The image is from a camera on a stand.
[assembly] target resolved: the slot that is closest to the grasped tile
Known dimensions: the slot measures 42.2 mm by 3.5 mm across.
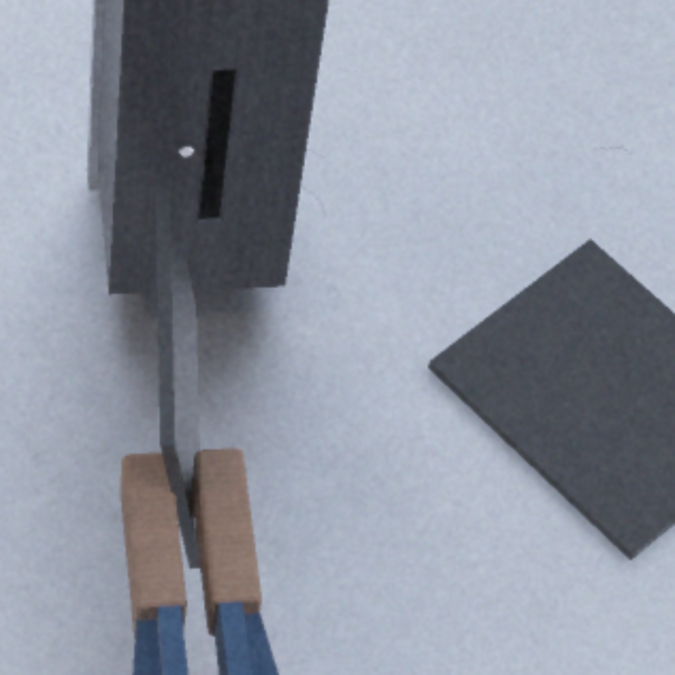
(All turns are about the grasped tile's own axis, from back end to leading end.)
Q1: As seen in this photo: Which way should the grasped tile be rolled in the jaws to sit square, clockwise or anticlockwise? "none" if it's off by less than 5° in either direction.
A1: Clockwise
